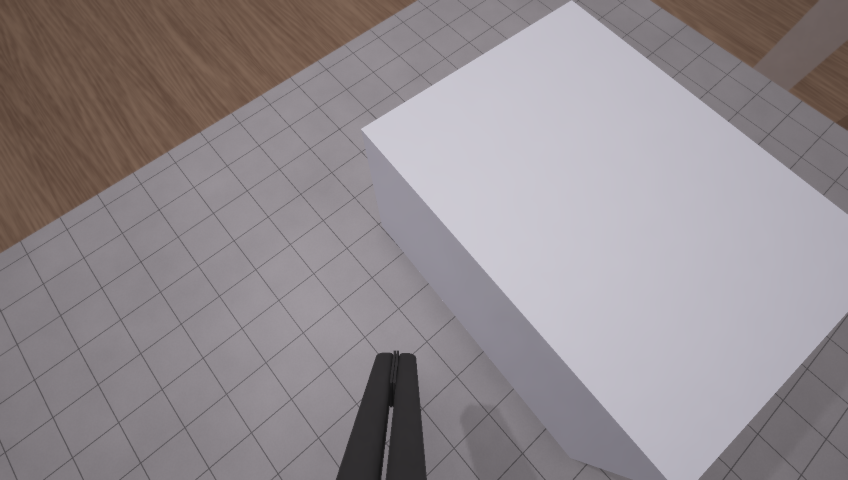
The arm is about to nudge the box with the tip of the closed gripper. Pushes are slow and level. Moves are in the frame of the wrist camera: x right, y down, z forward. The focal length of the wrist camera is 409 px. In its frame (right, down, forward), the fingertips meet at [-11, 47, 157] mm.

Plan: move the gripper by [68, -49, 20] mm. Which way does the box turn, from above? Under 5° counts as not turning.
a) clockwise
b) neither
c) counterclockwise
b

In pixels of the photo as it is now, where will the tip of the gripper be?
[556, 235]

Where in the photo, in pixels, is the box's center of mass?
[570, 236]

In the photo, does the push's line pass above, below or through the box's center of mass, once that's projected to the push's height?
Through it

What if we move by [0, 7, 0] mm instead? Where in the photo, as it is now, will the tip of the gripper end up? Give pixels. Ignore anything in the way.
[396, 381]

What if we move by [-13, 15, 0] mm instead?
[361, 400]

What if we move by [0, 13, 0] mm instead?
[396, 396]
